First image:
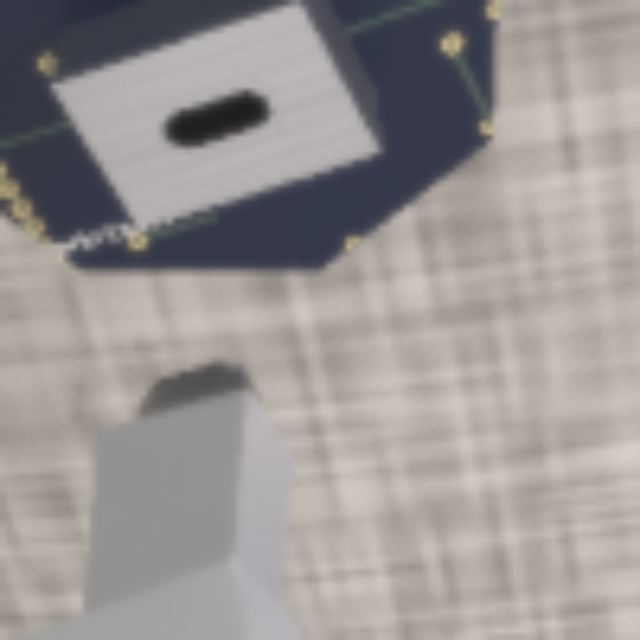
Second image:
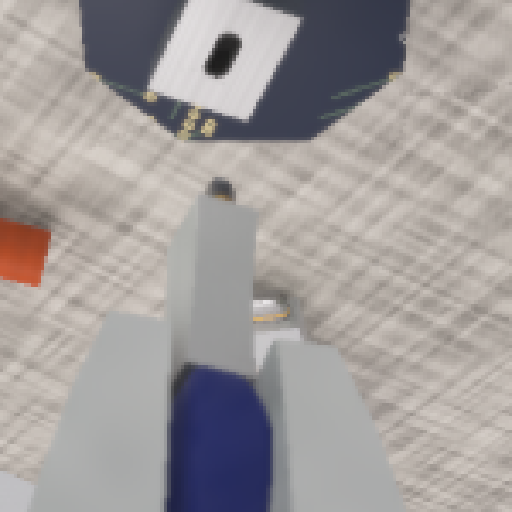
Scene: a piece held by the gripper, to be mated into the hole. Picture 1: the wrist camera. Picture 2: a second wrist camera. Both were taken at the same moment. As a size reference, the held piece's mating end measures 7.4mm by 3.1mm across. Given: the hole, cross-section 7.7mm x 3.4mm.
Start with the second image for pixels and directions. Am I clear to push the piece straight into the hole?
Yes. It's lined up and straight, so push it straight in.

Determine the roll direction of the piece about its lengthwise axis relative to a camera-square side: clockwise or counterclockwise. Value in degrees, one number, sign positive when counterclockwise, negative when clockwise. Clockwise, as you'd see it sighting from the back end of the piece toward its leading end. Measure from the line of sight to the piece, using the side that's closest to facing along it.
-19

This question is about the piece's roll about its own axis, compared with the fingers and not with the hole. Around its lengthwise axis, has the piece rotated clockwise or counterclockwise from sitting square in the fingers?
Clockwise
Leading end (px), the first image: (199,382)
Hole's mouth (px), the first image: (216,120)
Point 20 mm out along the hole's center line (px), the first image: (203,319)
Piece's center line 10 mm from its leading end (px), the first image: (190,505)
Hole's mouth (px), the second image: (222,55)
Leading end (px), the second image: (214,195)
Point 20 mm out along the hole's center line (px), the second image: (216,161)
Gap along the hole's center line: 25.6 mm
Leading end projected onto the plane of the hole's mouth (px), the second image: (222,55)
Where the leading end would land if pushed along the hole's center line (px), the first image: (216,120)
